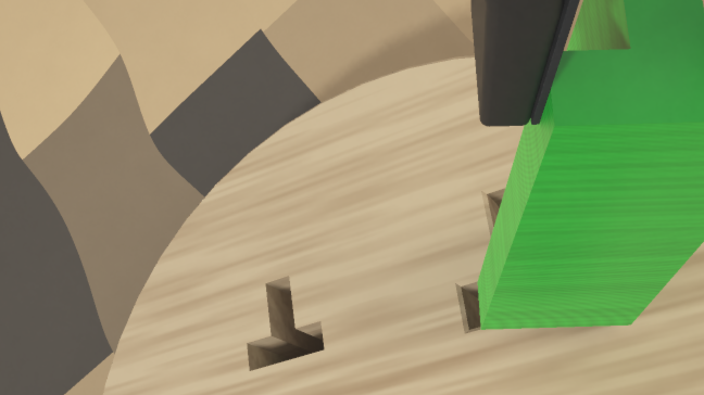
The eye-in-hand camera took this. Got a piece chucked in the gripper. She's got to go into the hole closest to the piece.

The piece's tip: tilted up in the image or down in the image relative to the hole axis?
down

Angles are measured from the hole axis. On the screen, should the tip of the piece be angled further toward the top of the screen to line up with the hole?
Yes

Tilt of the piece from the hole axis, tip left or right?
left

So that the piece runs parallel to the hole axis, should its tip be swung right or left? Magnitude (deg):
right, 26°

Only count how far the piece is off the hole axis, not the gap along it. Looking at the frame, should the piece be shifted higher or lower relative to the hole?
Higher

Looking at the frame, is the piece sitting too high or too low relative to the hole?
Too low

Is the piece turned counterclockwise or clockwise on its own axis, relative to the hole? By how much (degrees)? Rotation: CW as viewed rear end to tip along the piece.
clockwise, 7°

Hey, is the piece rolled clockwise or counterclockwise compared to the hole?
clockwise
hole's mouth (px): (518, 246)
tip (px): (548, 257)
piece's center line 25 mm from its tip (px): (569, 213)
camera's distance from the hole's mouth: 23.1 cm
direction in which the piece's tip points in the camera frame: [0.00, 0.34, 0.94]
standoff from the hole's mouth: 10.5 mm
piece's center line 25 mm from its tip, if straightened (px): (515, 223)
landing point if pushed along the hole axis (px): (560, 269)
